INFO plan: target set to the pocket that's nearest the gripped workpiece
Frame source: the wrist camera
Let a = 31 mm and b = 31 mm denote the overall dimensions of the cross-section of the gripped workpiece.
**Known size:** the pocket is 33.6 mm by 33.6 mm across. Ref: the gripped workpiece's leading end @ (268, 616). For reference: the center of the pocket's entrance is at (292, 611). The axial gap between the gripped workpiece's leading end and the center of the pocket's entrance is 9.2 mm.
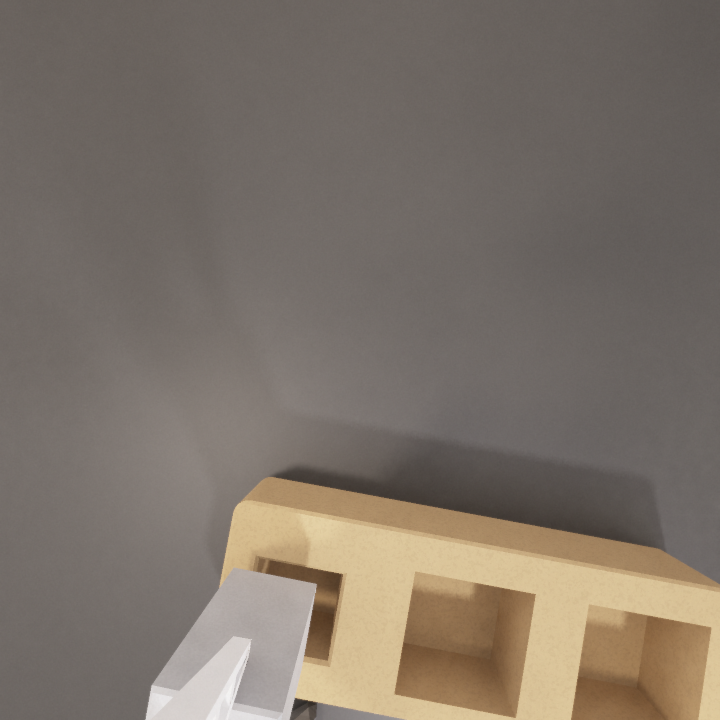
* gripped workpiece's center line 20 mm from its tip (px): (252, 654)
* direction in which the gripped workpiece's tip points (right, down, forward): [0.04, 0.01, 1.00]
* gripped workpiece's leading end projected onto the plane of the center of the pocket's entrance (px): (273, 602)
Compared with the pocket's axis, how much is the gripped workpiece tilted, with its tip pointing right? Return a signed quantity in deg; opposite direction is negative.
1
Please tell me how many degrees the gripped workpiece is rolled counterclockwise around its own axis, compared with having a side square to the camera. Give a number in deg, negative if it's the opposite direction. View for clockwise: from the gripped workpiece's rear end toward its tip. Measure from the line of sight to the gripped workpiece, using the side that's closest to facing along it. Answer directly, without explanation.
13
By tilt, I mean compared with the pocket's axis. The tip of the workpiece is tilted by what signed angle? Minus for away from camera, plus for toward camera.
+2°
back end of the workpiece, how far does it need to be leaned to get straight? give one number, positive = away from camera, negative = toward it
-2°
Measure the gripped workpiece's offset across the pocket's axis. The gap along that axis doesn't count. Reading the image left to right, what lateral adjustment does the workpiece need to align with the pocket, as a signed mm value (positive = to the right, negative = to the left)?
+8.0 mm
